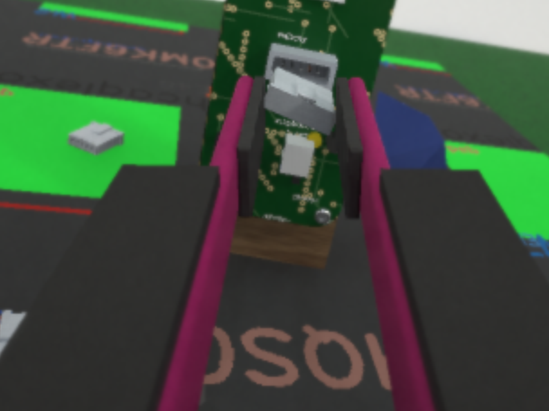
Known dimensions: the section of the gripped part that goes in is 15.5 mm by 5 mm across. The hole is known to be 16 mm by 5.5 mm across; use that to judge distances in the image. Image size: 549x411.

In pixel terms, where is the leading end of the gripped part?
(300, 87)

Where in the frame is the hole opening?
(300, 71)

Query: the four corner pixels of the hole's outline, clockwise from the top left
(274, 56), (331, 67), (327, 85), (270, 74)

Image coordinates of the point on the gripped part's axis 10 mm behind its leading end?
(300, 100)

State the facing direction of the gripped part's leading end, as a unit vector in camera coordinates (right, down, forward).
[0.02, -0.34, 0.94]

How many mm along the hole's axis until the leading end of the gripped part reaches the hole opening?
13.8 mm

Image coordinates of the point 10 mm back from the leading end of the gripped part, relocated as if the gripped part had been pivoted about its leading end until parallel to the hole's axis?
(300, 101)

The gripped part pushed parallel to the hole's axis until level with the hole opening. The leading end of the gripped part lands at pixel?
(300, 71)

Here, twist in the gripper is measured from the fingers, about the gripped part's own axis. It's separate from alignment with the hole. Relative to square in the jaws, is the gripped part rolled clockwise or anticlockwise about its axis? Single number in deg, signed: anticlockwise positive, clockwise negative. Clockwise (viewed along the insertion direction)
-24

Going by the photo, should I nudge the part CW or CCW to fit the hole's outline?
Nudge it 13° CCW.

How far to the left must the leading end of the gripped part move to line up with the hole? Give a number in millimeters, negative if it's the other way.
0.0

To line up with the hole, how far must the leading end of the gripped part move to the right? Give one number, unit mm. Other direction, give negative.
0.0

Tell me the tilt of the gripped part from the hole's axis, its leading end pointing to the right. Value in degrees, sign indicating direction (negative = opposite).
0
